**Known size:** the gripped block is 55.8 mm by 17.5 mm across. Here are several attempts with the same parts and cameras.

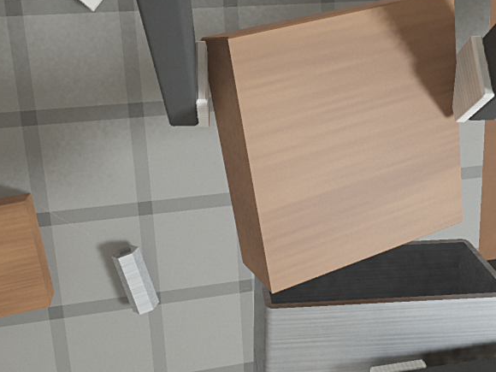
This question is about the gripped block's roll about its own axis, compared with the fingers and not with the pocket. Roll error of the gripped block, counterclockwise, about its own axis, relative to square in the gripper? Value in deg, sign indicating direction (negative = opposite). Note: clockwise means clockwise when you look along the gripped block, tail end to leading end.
20.2
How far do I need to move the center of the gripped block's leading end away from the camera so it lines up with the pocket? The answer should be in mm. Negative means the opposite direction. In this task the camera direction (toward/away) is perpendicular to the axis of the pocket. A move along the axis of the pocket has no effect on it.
5.8
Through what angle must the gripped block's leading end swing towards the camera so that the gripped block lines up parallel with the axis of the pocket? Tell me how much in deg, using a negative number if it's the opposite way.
-4.3
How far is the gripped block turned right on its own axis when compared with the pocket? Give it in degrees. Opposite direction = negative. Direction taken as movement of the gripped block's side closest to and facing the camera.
18.1
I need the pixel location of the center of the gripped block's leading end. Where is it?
[352, 243]

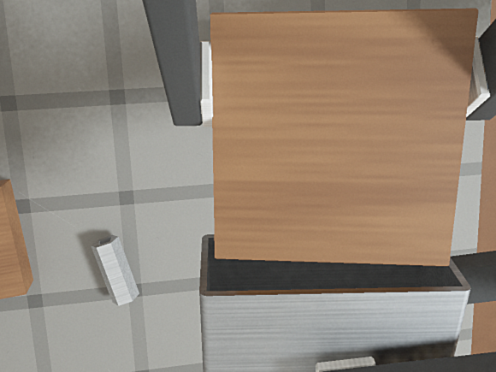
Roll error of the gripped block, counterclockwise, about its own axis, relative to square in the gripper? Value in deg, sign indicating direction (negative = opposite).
-6.1
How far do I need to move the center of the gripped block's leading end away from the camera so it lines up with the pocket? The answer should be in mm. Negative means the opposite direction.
-0.9
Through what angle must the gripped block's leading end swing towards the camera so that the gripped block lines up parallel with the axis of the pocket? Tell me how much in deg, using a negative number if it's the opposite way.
-9.7
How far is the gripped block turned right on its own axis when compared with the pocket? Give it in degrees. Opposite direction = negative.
-6.2
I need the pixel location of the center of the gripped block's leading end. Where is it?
[325, 247]

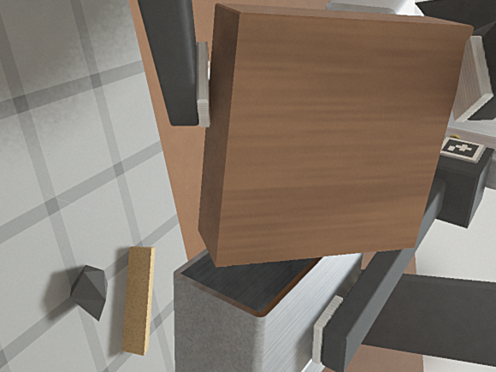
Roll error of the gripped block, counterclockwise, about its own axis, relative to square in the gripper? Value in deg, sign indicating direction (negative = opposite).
16.0
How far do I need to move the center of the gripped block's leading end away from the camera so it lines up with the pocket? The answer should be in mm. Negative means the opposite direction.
3.6
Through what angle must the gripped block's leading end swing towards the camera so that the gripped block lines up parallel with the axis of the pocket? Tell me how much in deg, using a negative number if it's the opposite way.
-2.1
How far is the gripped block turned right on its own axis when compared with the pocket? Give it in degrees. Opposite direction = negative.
-37.4
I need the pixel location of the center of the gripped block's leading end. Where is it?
[306, 240]

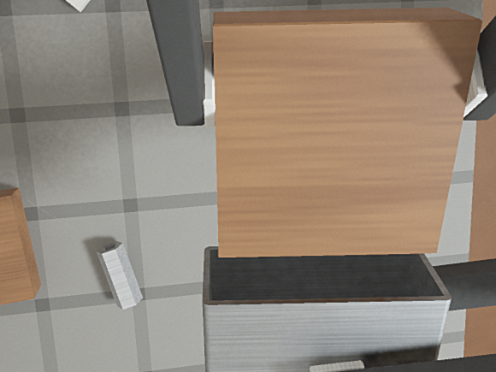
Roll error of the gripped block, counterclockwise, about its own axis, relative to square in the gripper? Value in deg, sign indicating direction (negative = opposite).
0.0
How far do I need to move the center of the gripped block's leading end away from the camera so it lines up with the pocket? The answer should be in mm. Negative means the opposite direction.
0.0
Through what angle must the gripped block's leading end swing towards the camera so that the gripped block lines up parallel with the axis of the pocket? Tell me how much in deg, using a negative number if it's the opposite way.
0.0
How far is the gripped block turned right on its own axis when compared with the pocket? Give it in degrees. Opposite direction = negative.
0.0
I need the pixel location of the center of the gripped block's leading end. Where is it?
[321, 237]
